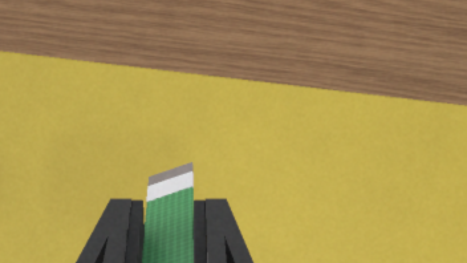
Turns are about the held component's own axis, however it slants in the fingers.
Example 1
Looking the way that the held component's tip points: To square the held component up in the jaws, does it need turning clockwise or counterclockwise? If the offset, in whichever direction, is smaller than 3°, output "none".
Clockwise

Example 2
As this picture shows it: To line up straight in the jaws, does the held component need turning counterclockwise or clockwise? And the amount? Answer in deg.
Clockwise, 21°

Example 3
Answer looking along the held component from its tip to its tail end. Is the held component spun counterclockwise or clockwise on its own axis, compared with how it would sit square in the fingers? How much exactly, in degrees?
Clockwise, 21°

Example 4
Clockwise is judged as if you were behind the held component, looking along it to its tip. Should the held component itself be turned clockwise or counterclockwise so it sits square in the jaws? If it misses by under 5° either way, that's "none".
Clockwise
